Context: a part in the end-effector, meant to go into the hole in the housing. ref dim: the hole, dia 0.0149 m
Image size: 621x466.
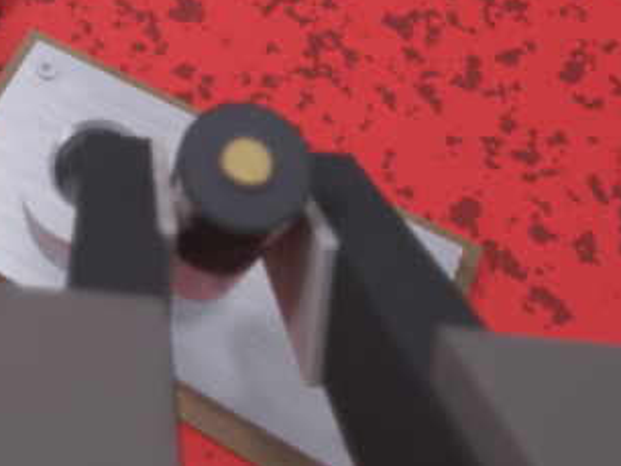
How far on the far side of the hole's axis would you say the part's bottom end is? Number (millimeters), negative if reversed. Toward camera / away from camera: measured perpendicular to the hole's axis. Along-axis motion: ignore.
-12.4
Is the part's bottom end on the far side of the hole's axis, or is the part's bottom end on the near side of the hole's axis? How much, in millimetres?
12.4 mm to the near side
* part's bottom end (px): (197, 254)
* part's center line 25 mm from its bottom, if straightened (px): (217, 202)
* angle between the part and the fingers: 35 degrees
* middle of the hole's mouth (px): (98, 165)
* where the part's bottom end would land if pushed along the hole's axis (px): (195, 260)
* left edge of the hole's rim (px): (54, 157)
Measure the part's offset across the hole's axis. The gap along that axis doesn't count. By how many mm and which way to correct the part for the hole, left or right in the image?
17.9 mm left
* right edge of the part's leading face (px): (244, 263)
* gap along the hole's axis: 3.7 mm
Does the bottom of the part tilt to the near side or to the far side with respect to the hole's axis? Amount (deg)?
5 degrees to the far side
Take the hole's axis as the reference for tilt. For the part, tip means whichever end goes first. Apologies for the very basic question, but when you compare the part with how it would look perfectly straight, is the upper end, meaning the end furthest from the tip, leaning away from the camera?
No
